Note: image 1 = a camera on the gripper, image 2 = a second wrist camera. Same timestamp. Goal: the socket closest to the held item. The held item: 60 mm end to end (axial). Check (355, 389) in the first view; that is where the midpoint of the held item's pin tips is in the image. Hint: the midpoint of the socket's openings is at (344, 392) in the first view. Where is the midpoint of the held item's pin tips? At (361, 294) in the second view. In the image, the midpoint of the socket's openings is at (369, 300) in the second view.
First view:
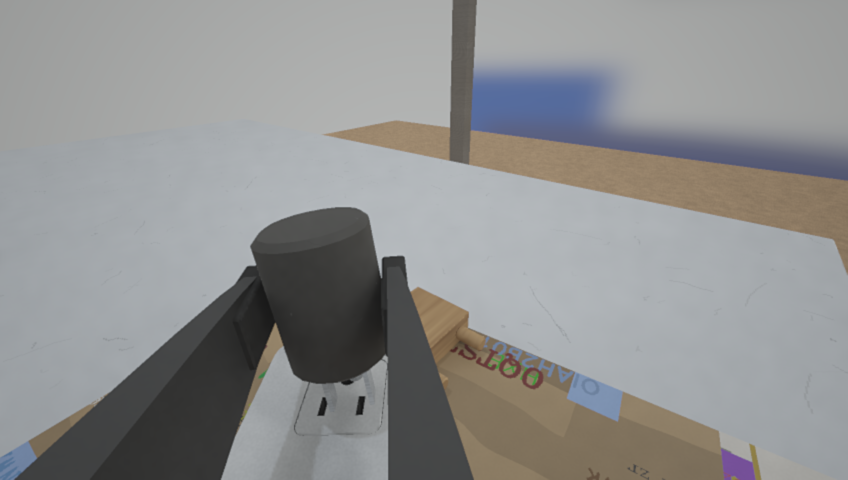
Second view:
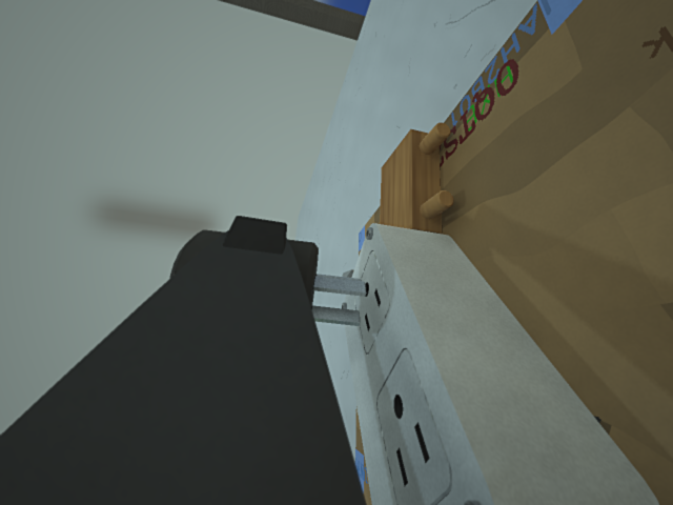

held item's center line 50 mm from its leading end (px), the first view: (320, 255)
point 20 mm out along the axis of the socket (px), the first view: (337, 351)
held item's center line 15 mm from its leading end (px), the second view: (320, 290)
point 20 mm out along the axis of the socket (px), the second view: (317, 294)
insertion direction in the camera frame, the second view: [0.97, 0.14, 0.20]
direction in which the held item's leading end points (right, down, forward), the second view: [0.99, 0.12, 0.02]
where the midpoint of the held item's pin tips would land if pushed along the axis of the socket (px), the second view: (374, 296)
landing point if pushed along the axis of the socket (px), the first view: (356, 399)
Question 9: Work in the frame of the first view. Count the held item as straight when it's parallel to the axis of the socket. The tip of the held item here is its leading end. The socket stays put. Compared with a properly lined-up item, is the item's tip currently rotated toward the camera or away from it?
The tip is rotated 9.8° toward the camera.
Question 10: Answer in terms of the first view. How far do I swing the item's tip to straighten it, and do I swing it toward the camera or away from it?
9.8°, away from the camera
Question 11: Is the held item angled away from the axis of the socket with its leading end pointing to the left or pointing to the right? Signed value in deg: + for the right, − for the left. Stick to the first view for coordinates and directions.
3.9
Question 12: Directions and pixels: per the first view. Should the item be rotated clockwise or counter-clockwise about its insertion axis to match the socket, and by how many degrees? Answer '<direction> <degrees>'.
clockwise 5.5
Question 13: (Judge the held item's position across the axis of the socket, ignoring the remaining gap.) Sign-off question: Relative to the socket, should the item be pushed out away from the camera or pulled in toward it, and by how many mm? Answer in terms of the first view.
Out away from the camera, 4 mm
